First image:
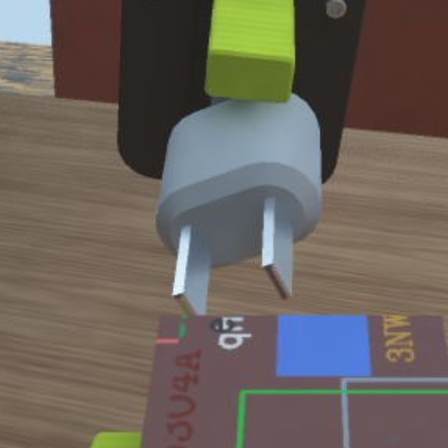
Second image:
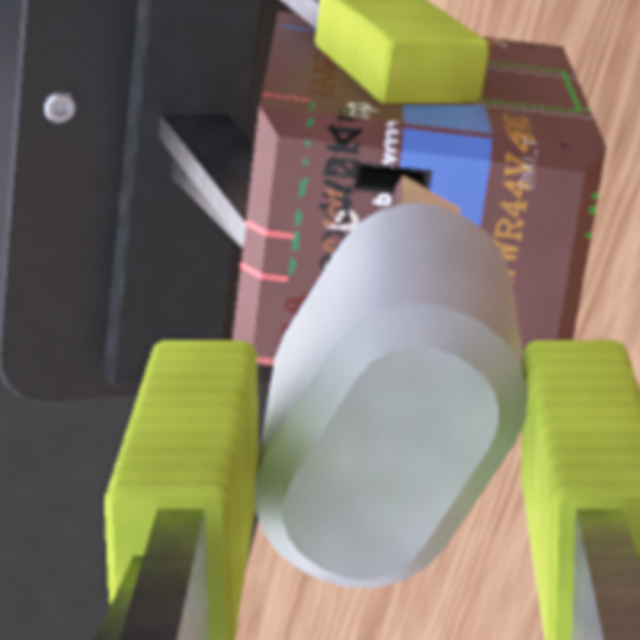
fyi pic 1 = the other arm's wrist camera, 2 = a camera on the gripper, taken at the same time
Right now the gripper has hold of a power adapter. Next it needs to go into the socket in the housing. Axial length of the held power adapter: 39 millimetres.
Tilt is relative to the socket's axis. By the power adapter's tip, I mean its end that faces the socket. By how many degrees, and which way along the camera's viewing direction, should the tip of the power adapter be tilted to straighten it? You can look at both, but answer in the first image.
2° toward the camera

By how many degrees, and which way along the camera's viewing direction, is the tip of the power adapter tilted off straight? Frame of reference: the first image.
2° away from the camera

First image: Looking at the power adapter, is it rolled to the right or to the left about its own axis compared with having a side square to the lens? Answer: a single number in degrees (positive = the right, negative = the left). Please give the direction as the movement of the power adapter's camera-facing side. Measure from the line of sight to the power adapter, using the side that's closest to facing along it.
-28

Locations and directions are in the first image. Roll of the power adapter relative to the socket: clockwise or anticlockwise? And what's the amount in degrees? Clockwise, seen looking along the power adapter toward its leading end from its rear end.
23° clockwise

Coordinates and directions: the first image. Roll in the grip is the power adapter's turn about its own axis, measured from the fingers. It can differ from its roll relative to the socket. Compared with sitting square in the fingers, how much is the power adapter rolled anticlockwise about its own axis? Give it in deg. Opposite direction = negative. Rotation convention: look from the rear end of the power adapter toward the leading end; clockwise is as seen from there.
-30
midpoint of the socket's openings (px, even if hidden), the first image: (275, 399)
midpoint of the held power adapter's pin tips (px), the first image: (232, 298)
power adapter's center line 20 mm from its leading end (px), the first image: (239, 205)
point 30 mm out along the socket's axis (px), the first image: (279, 242)
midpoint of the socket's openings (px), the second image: (385, 235)
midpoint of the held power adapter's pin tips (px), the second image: (393, 250)
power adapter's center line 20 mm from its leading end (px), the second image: (391, 345)
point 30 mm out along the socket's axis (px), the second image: (390, 367)
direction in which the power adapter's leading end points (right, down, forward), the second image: [0.01, -0.25, 0.97]
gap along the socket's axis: 0.018 m
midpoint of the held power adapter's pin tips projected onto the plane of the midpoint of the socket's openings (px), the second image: (390, 183)
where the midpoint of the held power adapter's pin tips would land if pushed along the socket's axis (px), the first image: (224, 398)
